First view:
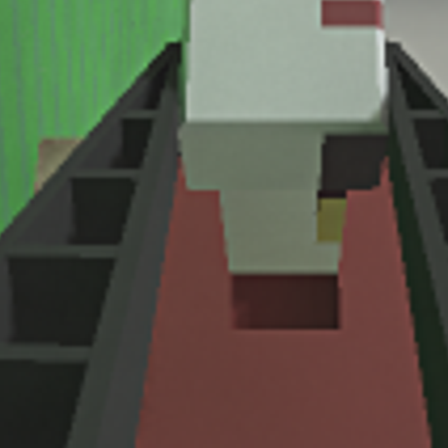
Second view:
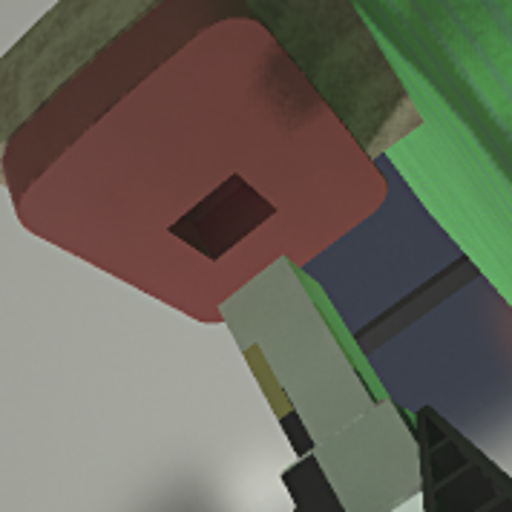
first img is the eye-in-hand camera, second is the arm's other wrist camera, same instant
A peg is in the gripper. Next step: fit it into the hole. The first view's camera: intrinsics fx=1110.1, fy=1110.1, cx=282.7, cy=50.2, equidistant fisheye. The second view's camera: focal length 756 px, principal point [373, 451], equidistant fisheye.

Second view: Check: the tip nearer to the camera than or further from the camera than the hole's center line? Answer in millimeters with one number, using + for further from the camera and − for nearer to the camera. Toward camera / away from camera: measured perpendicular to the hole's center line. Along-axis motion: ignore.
+1

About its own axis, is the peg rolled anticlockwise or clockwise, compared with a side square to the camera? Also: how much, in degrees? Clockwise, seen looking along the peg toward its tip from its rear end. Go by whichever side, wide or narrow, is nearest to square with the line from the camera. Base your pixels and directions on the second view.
Anticlockwise, 14°

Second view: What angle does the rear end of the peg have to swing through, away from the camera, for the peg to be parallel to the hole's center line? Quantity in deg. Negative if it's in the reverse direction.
0

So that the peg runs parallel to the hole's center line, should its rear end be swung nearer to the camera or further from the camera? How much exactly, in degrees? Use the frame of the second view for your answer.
0°
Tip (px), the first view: [283, 222]
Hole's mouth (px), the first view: [284, 277]
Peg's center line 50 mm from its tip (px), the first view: [283, 74]
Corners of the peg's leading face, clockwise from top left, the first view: [231, 174], [335, 174], [337, 271], [229, 271]
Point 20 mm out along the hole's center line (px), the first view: [284, 238]
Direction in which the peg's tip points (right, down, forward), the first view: [0.00, 0.52, 0.85]
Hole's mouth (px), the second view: [223, 219]
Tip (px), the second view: [270, 295]
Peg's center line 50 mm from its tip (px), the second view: [379, 484]
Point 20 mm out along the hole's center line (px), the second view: [257, 278]
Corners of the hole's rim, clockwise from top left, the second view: [166, 229], [235, 172], [278, 210], [214, 261]
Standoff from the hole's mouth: 25 mm
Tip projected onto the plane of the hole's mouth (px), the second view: [227, 220]
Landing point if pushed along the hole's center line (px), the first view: [283, 272]

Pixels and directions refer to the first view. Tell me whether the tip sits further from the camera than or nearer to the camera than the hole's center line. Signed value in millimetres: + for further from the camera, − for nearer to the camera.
+1
